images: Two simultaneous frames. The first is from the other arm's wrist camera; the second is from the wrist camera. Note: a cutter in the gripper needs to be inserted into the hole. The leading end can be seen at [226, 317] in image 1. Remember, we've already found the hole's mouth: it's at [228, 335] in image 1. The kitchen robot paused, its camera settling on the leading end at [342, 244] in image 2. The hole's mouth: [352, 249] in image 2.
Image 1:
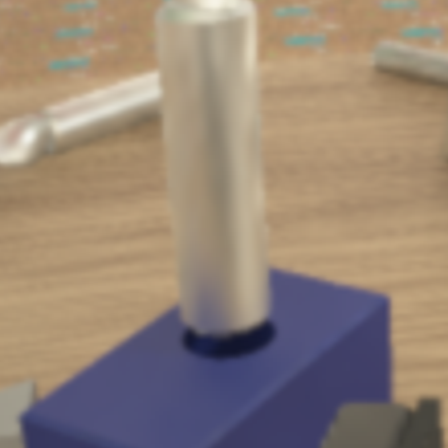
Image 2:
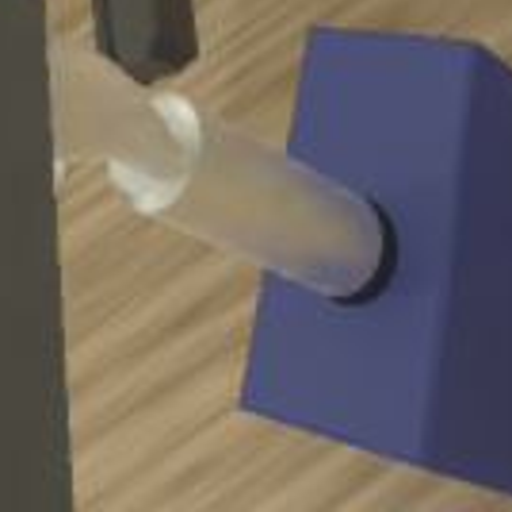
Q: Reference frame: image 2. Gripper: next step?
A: It's lined up and straight, so slide it straight in.
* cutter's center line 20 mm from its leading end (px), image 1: [212, 145]
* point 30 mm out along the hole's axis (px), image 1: [209, 72]
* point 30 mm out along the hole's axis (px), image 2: [194, 171]
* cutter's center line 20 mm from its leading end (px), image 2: [240, 193]
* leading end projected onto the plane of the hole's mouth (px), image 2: [352, 249]
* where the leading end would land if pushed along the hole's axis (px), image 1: [228, 335]
